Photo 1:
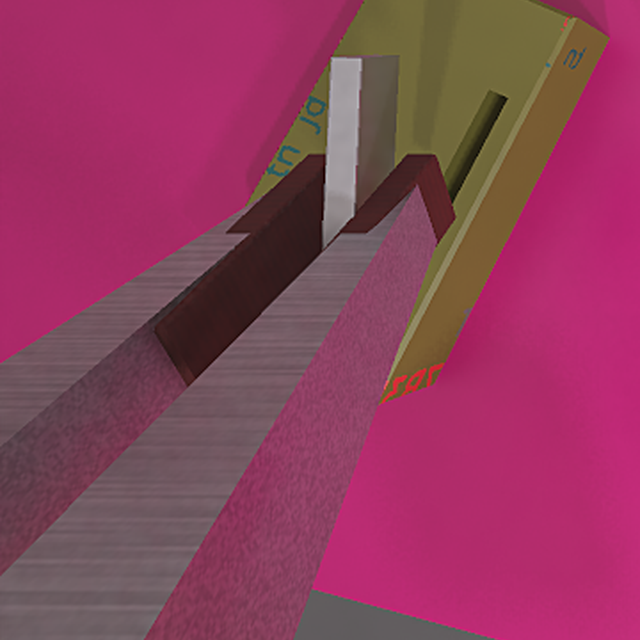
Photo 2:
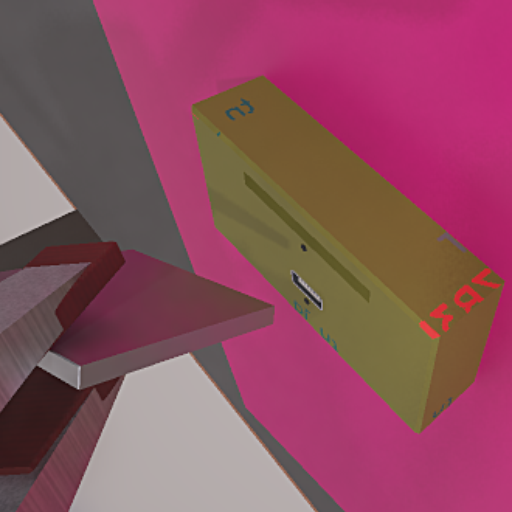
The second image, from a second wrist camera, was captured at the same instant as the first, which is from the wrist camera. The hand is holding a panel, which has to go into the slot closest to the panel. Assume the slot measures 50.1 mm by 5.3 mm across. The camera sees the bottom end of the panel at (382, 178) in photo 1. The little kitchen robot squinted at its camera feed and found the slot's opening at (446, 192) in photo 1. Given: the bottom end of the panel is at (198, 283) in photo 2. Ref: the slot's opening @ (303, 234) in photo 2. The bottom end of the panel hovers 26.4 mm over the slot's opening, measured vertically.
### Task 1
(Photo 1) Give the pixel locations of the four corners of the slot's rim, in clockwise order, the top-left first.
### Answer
(489, 89), (508, 98), (401, 301), (381, 291)

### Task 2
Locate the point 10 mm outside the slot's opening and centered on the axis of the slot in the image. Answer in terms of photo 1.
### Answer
(420, 190)

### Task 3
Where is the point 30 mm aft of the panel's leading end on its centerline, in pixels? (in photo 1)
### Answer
(351, 207)

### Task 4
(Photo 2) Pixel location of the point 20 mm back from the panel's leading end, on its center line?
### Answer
(110, 305)

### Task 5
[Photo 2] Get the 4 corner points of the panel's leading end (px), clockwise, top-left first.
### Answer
(132, 249), (275, 305), (274, 323), (131, 265)

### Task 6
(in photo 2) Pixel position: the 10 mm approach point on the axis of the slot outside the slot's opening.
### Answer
(268, 255)

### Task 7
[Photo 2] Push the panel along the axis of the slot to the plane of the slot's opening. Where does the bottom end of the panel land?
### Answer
(296, 225)

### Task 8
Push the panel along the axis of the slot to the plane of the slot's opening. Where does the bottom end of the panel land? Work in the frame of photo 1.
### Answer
(456, 183)

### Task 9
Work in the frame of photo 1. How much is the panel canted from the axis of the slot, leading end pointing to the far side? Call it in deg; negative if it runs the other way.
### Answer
+27.6

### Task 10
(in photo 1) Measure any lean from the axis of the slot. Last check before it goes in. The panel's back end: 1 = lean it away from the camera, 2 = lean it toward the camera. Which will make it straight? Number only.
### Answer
1

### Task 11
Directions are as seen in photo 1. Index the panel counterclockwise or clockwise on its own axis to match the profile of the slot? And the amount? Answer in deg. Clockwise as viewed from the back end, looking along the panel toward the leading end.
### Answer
clockwise, 23.5 degrees

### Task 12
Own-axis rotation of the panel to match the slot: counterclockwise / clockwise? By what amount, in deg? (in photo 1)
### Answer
clockwise, 23.5 degrees

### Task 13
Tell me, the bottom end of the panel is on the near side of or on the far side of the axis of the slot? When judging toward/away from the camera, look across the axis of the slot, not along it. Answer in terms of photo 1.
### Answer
near side

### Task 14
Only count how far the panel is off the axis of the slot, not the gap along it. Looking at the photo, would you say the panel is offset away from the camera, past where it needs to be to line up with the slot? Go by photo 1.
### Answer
No

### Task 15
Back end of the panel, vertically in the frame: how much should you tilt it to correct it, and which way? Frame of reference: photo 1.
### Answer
9.8°, up

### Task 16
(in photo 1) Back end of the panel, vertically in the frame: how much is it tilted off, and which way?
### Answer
9.8°, down

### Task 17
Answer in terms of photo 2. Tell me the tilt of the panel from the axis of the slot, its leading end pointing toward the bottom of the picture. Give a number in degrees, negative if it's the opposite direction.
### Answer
+15.4

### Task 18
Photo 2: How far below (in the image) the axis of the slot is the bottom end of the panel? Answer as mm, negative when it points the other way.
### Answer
-2.8

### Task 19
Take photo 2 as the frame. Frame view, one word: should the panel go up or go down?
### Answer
down
